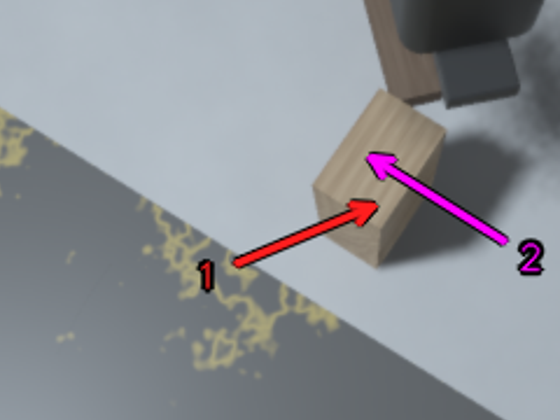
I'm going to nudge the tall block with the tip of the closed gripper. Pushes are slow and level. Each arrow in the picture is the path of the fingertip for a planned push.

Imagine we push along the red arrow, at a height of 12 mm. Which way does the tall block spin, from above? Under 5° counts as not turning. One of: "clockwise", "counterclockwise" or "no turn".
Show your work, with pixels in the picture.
The push goes from (237, 263) to (372, 206).
In the picture, it goes mostly right.
The center of mass is at (378, 187). Projected to the push's height, it's at (376, 205).
The push's line passes through the center of mass.
Pushing right, through the center of mass, slides it with almost no turn.
Answer: no turn
